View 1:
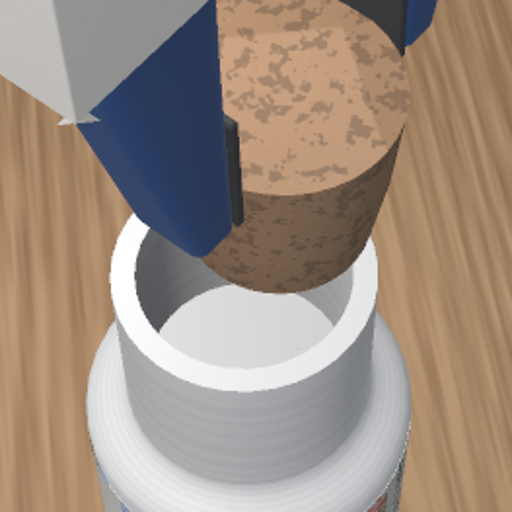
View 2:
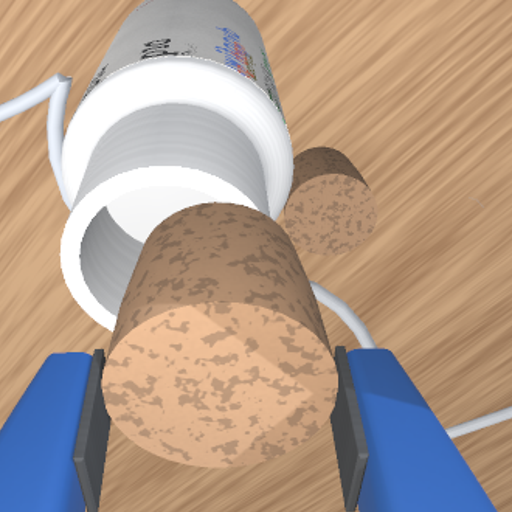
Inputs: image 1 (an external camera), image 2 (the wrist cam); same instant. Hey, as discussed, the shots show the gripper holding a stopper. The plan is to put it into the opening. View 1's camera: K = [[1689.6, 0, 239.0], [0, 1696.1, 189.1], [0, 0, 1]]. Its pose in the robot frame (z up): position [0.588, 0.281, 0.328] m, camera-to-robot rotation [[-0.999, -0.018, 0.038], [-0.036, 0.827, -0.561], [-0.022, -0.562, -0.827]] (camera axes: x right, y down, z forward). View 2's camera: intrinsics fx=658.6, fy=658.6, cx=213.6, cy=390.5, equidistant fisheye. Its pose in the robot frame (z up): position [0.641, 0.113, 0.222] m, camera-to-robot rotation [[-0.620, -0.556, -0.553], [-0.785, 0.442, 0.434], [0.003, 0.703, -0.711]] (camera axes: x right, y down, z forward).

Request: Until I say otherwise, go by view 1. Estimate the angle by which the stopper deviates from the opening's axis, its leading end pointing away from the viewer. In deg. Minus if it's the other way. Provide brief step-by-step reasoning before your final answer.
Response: If it were straight, the stopper would be seen about 33° from end-on
It's seen about 33° from end-on
Its back end leans 33 - 33 = 0°
Answer: 0

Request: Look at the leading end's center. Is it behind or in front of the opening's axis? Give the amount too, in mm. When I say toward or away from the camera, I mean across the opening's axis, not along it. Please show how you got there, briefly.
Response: View 1: leading end at (278, 211), opening at (244, 271)
View 2: leading end at (218, 270), opening at (167, 263)
Let g be the gap along the axis, d the offset away from view 1's camera, and s the offset to the right in view 1
s ≈ 5.0 mm
In view 1 it looks 8.2 mm out along the axis: 0.52 g + 0.85 d - 0.02 s = 8.2
In view 2 it looks 0.4 mm out along the axis: 0.56 g - 0.62 d + 0.56 s = 0.4
Solving: g = 3.9 mm, d = 7.4 mm
Answer: 7.4 mm behind
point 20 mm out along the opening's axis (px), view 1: (241, 190)
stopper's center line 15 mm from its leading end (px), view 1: (280, 150)
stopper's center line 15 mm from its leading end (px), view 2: (219, 329)
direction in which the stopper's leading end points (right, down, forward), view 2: [0.00, -0.72, 0.69]
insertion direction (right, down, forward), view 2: [0.00, -0.70, 0.71]
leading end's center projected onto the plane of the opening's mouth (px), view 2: (218, 258)
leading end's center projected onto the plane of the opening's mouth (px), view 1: (278, 226)

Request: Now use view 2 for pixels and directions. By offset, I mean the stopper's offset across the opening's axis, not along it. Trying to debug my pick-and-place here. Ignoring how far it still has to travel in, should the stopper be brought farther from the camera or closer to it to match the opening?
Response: Farther

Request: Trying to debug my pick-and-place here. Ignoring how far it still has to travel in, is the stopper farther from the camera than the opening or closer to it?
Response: Closer
